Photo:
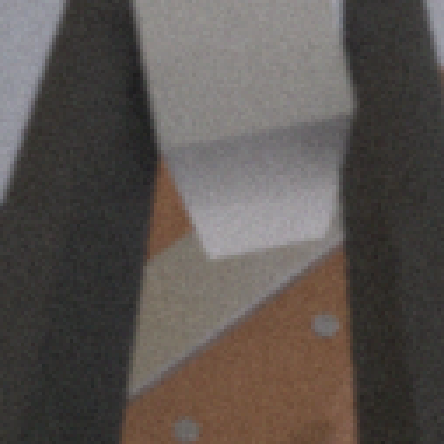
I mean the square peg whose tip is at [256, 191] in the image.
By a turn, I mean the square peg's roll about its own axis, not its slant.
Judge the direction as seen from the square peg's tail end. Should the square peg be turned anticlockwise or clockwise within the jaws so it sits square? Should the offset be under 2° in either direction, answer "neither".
Clockwise
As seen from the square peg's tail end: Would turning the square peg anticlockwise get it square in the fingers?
No
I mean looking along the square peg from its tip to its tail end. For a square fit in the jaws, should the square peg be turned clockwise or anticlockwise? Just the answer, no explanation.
Anticlockwise
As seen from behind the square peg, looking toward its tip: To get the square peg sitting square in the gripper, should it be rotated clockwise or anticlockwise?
Clockwise
